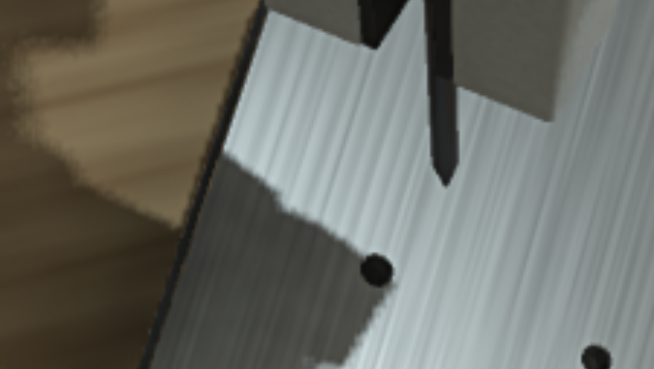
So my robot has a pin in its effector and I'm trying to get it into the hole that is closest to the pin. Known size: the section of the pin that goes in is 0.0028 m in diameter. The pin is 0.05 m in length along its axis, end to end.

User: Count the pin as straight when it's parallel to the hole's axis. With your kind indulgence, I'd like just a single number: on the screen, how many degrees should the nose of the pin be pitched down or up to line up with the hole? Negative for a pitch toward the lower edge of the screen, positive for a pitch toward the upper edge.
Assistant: +15°
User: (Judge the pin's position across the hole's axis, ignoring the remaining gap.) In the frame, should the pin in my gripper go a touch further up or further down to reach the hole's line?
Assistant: down
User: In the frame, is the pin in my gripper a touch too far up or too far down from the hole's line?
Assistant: up
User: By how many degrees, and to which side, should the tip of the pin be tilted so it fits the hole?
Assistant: 20° to the left
